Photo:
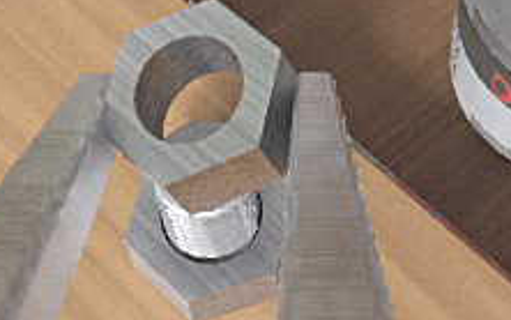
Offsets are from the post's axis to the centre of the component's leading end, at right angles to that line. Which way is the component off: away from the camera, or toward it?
away

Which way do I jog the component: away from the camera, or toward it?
toward

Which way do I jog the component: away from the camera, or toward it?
toward

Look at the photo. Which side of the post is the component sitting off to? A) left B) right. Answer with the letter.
B

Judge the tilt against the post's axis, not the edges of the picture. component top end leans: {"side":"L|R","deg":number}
{"side":"L","deg":13}

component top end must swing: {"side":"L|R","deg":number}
{"side":"R","deg":13}

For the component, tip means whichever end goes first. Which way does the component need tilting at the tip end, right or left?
Left
